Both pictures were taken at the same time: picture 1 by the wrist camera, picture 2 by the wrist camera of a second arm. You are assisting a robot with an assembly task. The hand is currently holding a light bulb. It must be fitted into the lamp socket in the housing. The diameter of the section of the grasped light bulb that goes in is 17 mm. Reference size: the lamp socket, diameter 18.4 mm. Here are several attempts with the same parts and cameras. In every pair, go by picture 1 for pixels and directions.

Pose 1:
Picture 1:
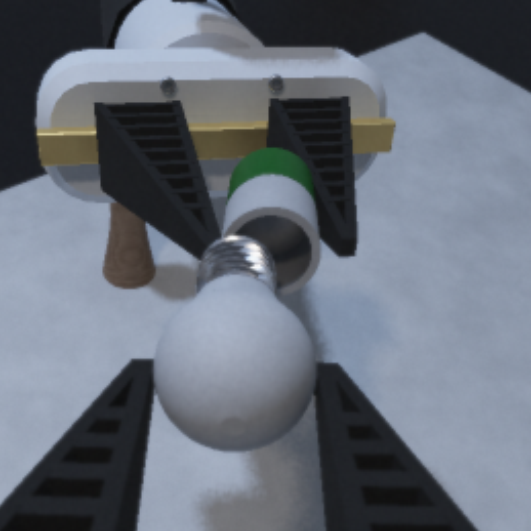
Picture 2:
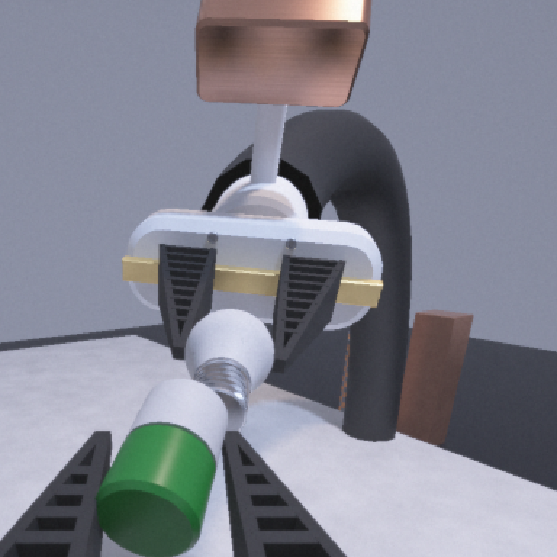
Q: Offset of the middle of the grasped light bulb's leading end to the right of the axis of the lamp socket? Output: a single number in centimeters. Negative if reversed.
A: -0.7
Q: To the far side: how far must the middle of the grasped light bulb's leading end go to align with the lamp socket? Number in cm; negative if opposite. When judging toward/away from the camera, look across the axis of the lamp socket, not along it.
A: -0.2
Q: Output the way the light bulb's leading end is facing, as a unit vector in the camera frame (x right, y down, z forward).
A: [0.03, -0.62, 0.78]

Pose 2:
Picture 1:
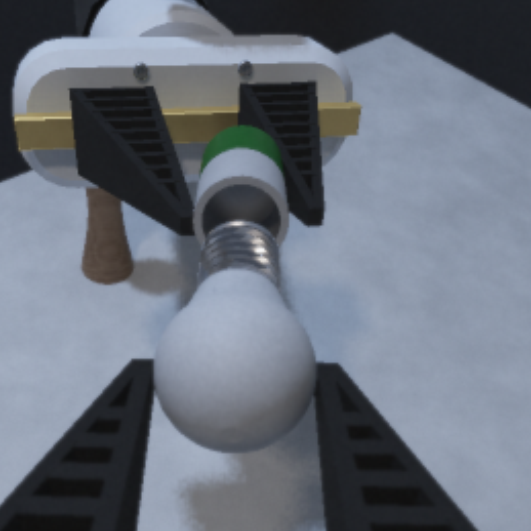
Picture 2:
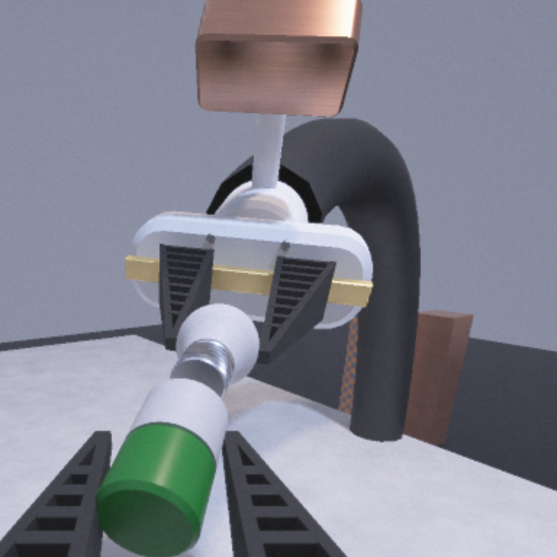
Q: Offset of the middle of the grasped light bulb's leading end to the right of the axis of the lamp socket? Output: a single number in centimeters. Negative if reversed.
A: 0.0
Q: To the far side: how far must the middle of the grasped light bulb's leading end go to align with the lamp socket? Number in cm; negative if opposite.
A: 0.0
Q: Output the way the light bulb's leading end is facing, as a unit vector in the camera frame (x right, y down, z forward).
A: [0.05, -0.71, 0.70]
